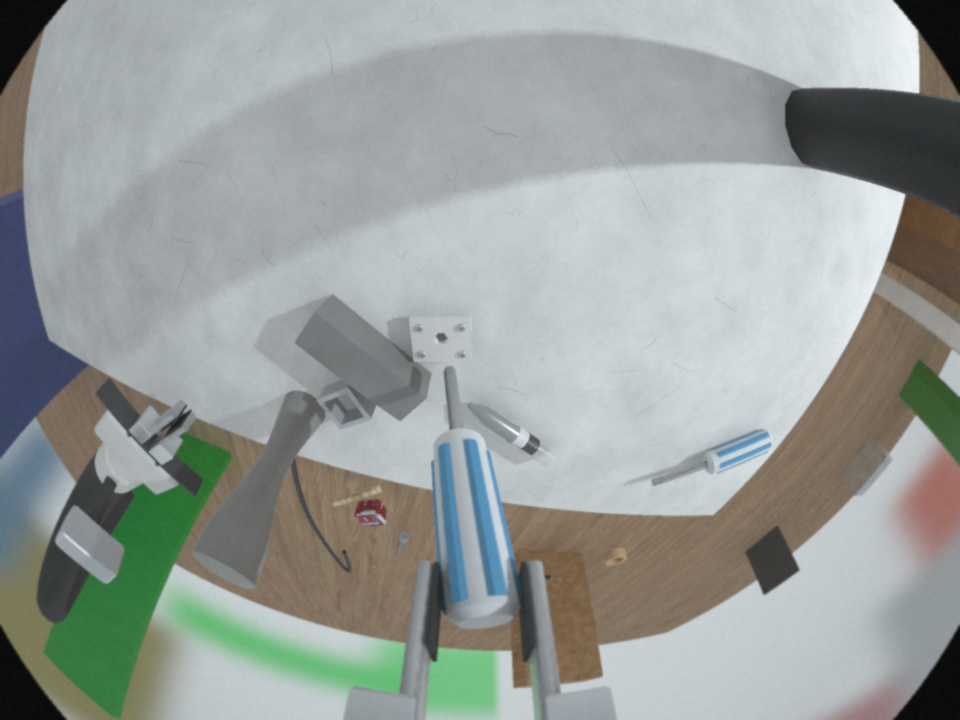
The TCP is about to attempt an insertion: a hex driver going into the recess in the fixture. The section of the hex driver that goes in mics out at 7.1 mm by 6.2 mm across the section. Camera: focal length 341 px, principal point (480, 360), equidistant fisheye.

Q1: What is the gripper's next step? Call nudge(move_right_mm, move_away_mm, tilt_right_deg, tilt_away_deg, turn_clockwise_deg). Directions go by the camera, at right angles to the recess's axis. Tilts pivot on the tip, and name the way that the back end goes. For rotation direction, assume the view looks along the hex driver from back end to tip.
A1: nudge(-7.9, -13.5, -8, 2, 0)

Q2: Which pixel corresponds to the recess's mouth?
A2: (440, 338)

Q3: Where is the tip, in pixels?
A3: (449, 370)

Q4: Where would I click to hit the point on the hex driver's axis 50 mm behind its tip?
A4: (457, 429)

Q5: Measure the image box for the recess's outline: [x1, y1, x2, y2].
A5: [434, 333, 447, 343]

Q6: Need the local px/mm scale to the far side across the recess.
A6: 1.5

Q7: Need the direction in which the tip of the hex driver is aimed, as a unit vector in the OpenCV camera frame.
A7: [-0.14, -0.52, 0.84]

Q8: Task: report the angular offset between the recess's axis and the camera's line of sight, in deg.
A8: 29°

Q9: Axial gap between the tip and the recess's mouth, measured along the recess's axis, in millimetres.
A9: 10.4 mm

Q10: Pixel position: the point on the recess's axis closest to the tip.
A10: (439, 347)

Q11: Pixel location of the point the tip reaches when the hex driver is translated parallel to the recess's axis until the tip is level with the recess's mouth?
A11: (450, 360)
